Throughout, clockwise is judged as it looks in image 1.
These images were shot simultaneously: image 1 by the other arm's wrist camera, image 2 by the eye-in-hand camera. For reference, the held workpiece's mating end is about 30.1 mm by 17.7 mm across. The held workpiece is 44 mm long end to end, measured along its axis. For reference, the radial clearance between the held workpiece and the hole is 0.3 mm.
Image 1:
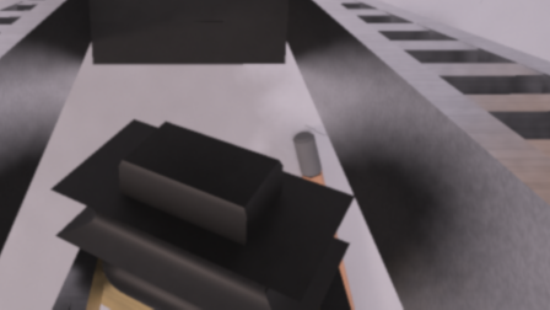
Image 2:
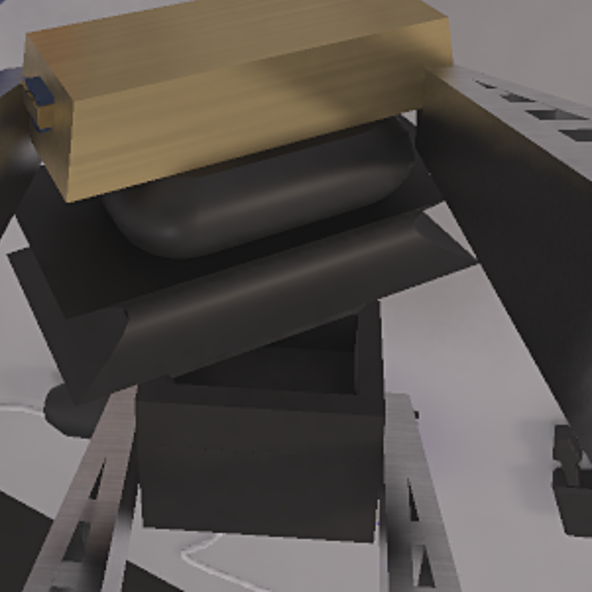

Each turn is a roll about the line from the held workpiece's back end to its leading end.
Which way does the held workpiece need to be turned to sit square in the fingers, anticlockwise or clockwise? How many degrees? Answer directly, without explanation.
Anticlockwise, 25 deg

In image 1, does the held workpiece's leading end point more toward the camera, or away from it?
Toward
